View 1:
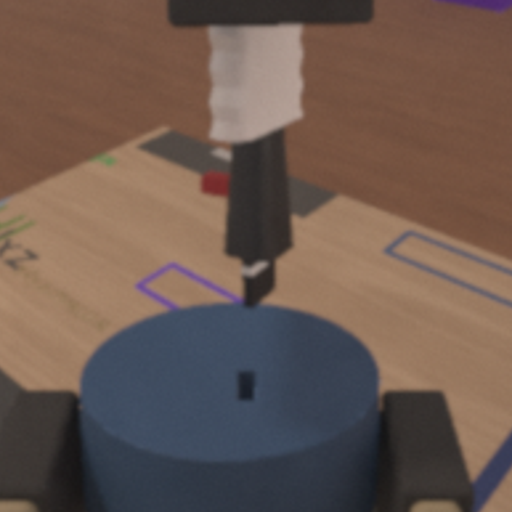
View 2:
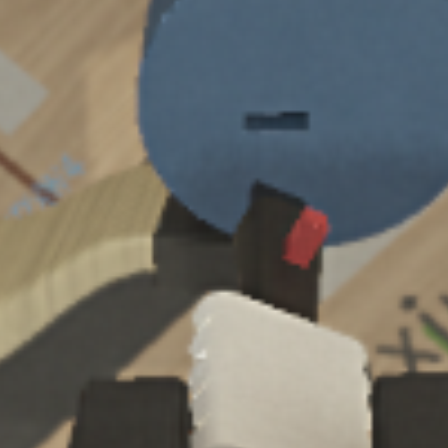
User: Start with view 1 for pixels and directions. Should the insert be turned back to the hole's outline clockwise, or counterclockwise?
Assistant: counterclockwise
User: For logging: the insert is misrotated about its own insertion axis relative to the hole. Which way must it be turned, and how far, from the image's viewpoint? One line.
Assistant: counterclockwise 28 degrees
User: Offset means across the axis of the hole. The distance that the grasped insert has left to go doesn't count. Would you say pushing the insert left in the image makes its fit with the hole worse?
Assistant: No
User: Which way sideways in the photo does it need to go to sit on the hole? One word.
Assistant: left
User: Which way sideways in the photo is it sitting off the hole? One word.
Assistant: right
